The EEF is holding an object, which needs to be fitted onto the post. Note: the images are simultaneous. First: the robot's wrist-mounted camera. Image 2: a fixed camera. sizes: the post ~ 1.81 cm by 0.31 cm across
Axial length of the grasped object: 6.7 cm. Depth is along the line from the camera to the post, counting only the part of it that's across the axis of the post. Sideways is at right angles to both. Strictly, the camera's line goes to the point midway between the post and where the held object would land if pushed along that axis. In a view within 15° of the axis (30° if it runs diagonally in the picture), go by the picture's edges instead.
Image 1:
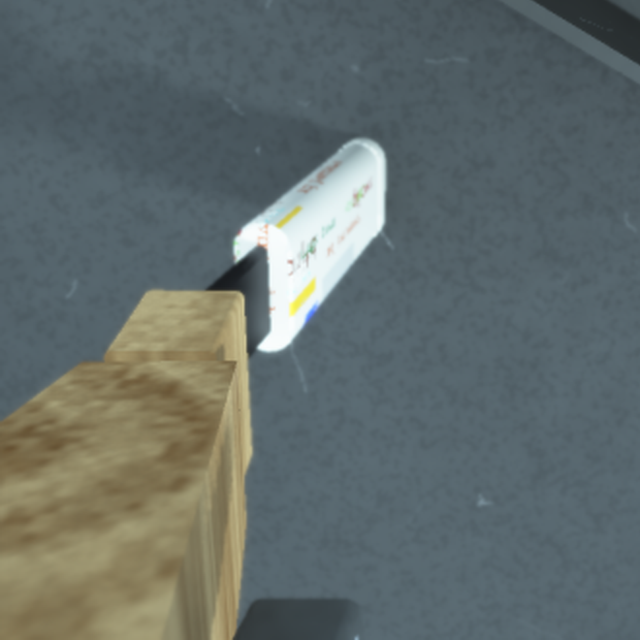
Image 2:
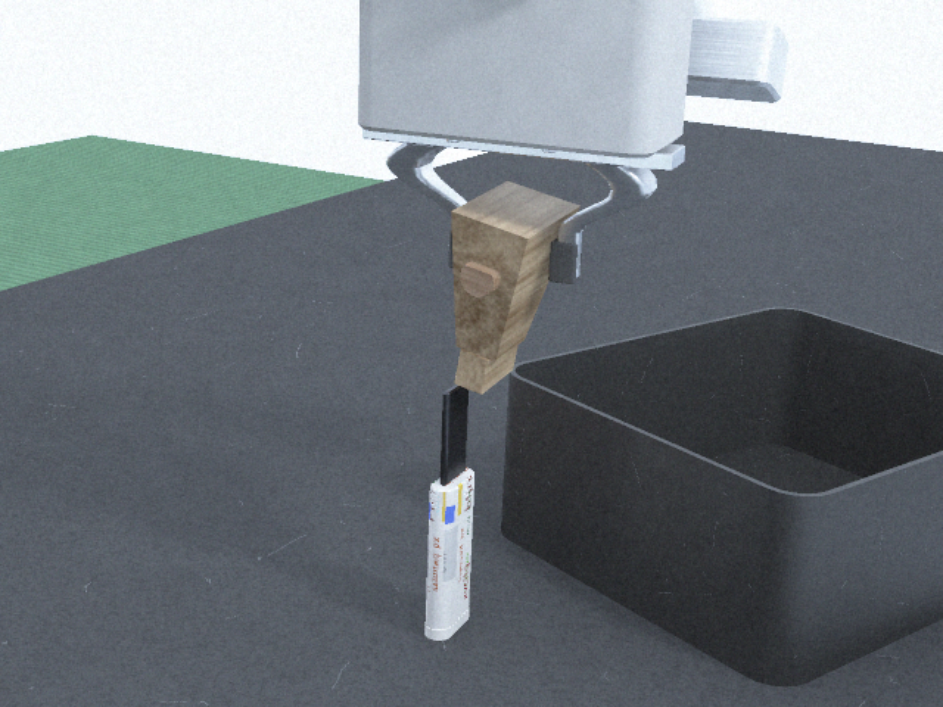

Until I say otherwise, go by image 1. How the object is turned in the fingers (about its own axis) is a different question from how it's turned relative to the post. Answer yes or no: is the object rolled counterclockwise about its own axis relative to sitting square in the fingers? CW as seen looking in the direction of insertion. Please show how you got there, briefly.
Across its leading end, its midline runs from [154, 377] to [248, 376]
Square in the fingers, that would run from [154, 381] to [248, 372]
So it's rolled about 7° clockwise
Final answer: no
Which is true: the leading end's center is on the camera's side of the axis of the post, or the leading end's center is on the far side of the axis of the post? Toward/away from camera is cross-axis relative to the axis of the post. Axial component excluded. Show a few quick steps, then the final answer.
Image 1: leading end at [201, 377], post at [155, 400]
Image 2: leading end at [484, 376], post at [456, 385]
Let g be the gap along the axis, d the offset away from image 1's camera, and s the offset to the right in image 1
s ≈ 2.4 mm
In image 1 it looks -5.5 mm out along the axis: 0.66 g + 0.75 d - 0.01 s = -5.5
In image 2 it looks 3.7 mm out along the axis: 0.94 g - 0.14 d - 0.3 s = 3.7
Solving: g = 3.2 mm, d = -10.1 mm
Final answer: camera's side
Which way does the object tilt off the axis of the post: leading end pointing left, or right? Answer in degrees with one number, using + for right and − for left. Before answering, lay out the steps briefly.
Leading end at [201, 377]
30 mm back along its center line: [120, 551]
If it were straight, that would be at [59, 531]
The difference has a component of 58.7 px right
At about 10.13 px/mm, that's 58.7 / 10.13 = 5.8 mm
Its rear end leans asin(5.8 / 30) = 11° that way, so its leading end points left
Final answer: -11
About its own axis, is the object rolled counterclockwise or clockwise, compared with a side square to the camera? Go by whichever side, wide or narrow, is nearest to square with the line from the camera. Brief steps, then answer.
Across its leading end, its midline runs from [154, 377] to [248, 376]
Square to the camera, that would run from [156, 362] to [245, 391]
So it's rolled about 23° counterclockwise
Final answer: counterclockwise
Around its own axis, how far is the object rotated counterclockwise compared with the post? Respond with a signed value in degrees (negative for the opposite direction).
-1
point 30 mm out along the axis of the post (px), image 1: [5, 553]
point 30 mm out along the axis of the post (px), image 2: [459, 307]
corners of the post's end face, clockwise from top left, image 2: [444, 391], [463, 379], [467, 379], [448, 392]
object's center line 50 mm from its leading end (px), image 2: [508, 253]
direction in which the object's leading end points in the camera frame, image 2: [-0.17, 0.88, 0.45]
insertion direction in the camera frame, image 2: [-0.04, 0.95, 0.31]
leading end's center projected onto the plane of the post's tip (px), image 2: [483, 384]
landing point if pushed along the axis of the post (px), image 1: [212, 365]
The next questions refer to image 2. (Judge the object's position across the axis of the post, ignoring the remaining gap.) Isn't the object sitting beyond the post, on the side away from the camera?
Yes
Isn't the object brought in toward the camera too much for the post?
No
